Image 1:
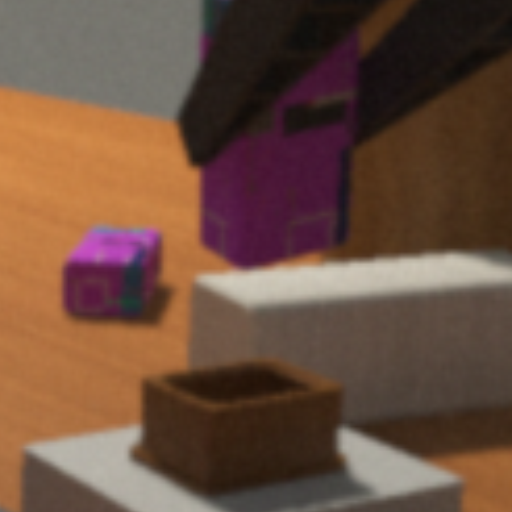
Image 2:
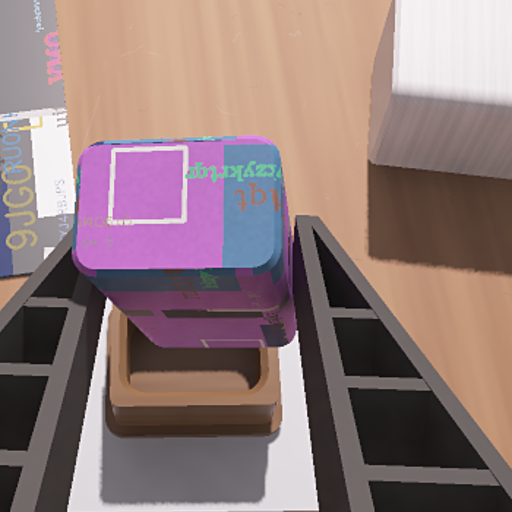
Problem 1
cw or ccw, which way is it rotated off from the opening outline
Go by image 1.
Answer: cw

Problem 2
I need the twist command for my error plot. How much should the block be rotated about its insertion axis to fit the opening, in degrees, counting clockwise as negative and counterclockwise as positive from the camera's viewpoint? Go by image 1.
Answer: 3.1°

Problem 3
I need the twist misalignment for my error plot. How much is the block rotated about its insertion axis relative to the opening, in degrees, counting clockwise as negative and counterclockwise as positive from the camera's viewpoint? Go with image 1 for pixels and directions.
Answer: -3.1°

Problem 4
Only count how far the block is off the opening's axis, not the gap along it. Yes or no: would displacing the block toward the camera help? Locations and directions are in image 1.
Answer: Yes

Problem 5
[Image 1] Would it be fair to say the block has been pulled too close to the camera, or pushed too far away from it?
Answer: pushed

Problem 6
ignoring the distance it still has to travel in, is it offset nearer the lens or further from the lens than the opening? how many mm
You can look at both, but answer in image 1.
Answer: further from the lens, 1.9 mm

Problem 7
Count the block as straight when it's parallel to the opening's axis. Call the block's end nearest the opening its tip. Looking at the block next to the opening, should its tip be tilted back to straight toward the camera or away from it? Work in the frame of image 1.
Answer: Its tip should be tilted back toward the camera.

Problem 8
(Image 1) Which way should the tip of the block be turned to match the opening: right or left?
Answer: Left

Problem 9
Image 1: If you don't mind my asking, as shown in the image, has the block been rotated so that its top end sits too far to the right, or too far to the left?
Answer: Its top end sits 1.7° too far to the left.

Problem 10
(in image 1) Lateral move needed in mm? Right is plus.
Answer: -4.3 mm
